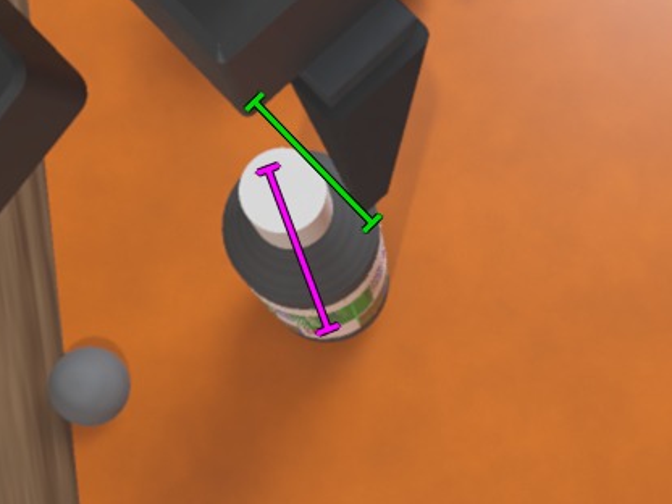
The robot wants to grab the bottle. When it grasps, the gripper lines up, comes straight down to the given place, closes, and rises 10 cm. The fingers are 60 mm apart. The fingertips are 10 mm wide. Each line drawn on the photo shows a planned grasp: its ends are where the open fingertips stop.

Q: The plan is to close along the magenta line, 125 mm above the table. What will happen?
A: It's held firmly, and lifts cleanly.
